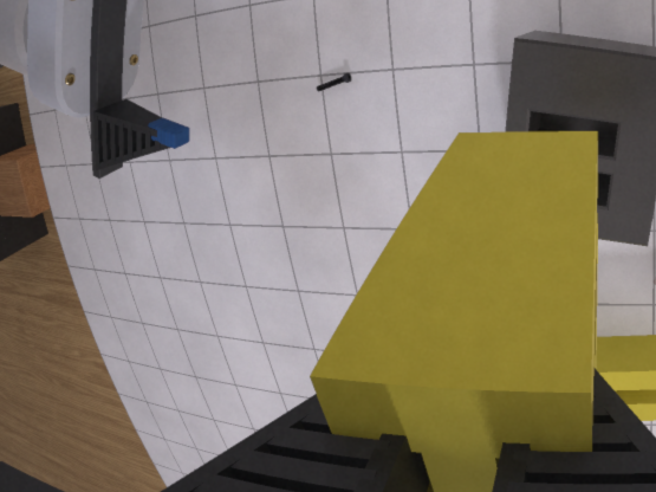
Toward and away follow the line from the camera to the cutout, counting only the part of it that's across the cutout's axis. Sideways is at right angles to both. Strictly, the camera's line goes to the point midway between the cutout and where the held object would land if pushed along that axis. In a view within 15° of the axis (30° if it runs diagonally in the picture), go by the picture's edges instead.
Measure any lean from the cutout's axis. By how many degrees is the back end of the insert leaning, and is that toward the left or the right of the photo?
6.0°, toward the right.

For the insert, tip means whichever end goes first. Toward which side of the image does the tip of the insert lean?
Left

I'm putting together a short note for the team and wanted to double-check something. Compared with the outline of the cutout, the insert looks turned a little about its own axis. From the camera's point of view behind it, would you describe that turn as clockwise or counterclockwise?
Counterclockwise

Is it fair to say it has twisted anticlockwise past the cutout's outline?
Yes

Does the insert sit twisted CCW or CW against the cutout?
It sits twisted 7.4° CCW.

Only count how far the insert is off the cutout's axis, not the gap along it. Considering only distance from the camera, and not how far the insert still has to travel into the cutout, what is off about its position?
It is too close to the camera

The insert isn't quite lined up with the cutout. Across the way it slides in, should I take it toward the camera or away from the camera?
away

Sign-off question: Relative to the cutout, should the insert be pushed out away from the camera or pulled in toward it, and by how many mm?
Out away from the camera, 15.1 mm

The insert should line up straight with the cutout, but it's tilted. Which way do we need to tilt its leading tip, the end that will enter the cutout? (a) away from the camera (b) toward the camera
a

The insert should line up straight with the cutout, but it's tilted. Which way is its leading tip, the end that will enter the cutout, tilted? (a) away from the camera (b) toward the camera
b

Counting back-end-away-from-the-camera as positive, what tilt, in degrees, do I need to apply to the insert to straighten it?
-3.6 degrees
